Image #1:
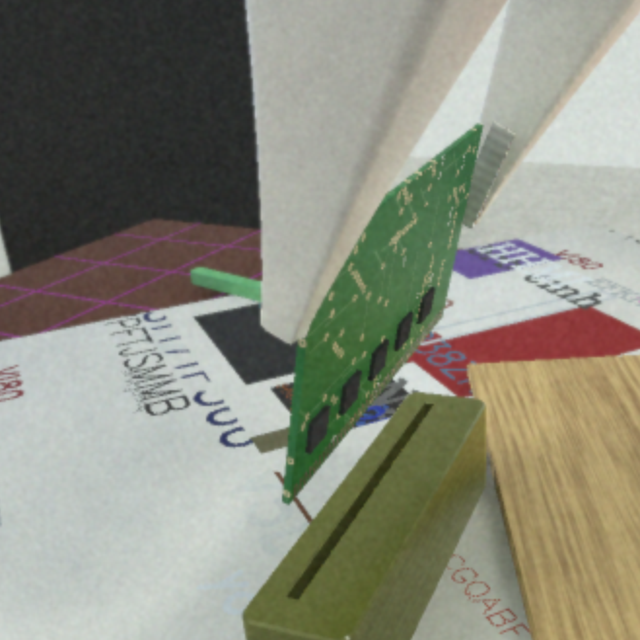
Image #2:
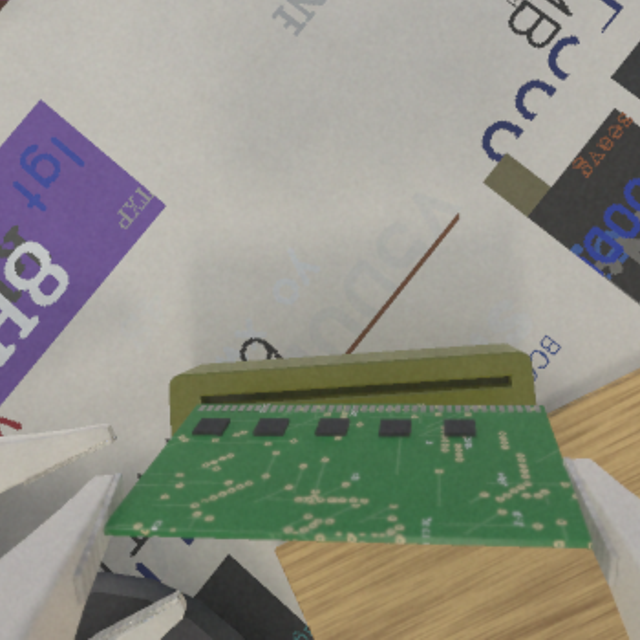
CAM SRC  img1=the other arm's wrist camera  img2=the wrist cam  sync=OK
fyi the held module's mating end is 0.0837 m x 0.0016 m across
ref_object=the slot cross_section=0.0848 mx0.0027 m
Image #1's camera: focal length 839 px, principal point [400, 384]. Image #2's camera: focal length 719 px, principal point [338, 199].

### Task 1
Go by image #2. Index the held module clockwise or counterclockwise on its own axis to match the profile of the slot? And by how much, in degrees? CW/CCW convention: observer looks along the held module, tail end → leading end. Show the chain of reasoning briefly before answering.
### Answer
Across its leading end, its midline runs from [205, 407] to [534, 407]
Matched to the slot, that would run from [205, 413] to [534, 400]
So it's rolled about 2° clockwise
Final answer: 2° counterclockwise
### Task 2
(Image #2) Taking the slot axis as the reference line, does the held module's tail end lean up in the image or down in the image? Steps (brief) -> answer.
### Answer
Leading end at [364, 407]
50 mm back along its center line: [337, 529]
If it were straight, that would be at [356, 457]
The difference has a component of 74.9 px down in the image
At about 6.05 px/mm, that's 74.9 / 6.05 = 12.4 mm
Its tail end leans asin(12.4 / 50) = 14° that way, so its leading end points up in the image
Final answer: down
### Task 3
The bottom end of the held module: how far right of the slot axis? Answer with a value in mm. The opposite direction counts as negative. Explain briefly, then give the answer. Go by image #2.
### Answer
Leading end at [364, 407], slot at [354, 391]
Gap along the axis ≈ 21.6 mm
Pushed straight in, it lands at [367, 393]
Its miss has a component of 13.0 px right
Scale that way ≈ 3.69 px/mm
Offset = 13.0 / 3.69 = 3.5 mm
Final answer: 3.5
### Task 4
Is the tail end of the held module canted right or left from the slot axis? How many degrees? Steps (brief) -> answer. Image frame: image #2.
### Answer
Leading end at [364, 407]
50 mm back along its center line: [337, 529]
If it were straight, that would be at [356, 457]
The difference has a component of 19.3 px left
At about 5.79 px/mm, that's 19.3 / 5.79 = 3.3 mm
Its tail end leans asin(3.3 / 50) = 4° that way, so its leading end points right
Final answer: 4° left
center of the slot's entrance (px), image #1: [372, 482]
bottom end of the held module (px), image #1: [375, 394]
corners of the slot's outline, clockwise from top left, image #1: [423, 403], [432, 404], [300, 594], [287, 592]
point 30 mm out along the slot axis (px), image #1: [364, 367]
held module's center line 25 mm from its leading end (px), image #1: [391, 300]
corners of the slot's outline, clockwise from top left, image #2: [203, 396], [507, 376], [508, 386], [203, 406]
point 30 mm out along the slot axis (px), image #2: [348, 411]
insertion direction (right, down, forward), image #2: [0.07, 0.11, 0.99]
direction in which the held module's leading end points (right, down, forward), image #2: [0.13, -0.14, 0.98]
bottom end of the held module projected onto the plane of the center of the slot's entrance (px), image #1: [381, 474]
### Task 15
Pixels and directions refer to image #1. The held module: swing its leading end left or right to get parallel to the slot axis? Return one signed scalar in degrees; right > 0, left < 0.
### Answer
11
